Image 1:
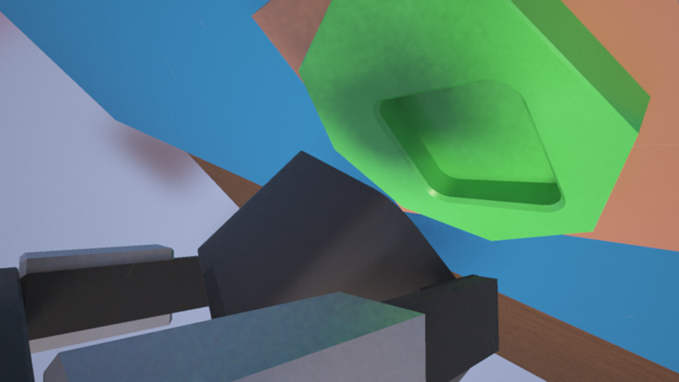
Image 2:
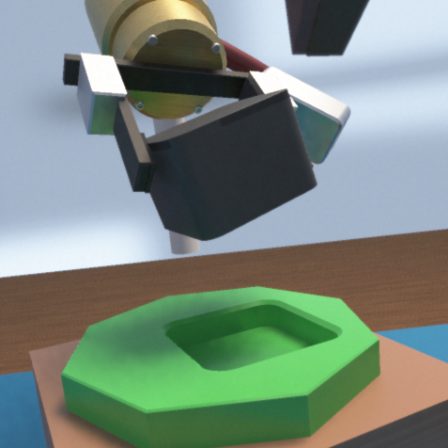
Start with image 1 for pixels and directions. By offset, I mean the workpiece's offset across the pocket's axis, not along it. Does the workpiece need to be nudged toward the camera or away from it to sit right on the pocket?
Away from it

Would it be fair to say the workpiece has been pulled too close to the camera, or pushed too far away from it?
pulled

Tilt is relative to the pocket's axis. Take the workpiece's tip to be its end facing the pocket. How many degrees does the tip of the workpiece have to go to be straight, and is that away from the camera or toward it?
12°, away from the camera

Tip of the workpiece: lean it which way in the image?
Left

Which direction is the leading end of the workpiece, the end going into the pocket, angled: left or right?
right

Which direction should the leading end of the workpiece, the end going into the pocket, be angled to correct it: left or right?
left
